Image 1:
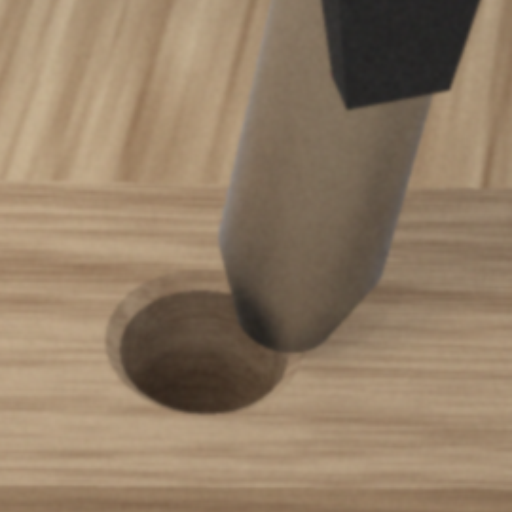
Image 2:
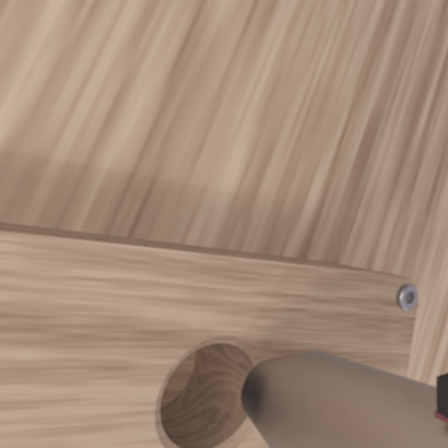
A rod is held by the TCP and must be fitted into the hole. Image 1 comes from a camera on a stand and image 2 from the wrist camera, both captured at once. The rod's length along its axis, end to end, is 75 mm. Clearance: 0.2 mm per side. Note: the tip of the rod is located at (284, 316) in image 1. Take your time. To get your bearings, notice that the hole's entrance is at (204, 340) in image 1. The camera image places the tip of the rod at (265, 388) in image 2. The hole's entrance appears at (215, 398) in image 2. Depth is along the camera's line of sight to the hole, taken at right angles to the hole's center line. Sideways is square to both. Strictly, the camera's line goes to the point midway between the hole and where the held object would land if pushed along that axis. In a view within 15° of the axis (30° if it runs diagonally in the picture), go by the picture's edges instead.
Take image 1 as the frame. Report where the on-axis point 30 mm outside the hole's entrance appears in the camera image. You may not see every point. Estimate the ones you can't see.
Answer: (214, 175)

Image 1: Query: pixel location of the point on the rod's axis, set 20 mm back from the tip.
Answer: (311, 210)

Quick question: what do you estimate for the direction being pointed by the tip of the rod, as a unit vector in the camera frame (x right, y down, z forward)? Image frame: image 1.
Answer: [-0.18, 0.75, 0.64]

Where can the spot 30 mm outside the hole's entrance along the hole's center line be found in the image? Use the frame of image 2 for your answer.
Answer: (296, 440)

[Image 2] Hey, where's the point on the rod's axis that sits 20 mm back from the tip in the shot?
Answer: (327, 412)

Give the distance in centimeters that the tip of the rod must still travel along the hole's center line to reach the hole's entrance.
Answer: 0.2 cm

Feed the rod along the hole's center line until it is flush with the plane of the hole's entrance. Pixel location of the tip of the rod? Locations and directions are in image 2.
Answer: (259, 385)

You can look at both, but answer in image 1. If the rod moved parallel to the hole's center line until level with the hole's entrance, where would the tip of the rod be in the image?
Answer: (283, 329)

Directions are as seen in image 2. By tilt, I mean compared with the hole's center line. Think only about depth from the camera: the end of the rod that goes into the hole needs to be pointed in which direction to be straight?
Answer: Away from the camera

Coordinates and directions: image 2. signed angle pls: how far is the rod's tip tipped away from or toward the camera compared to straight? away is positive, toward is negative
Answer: -6°

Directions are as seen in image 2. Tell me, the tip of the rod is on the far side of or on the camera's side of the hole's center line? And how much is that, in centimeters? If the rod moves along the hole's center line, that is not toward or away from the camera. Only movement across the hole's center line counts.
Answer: 0.9 cm to the far side

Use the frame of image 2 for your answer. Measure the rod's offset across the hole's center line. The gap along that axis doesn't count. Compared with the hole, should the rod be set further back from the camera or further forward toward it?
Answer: Further forward

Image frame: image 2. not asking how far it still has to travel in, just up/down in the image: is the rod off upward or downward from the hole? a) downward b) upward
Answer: b
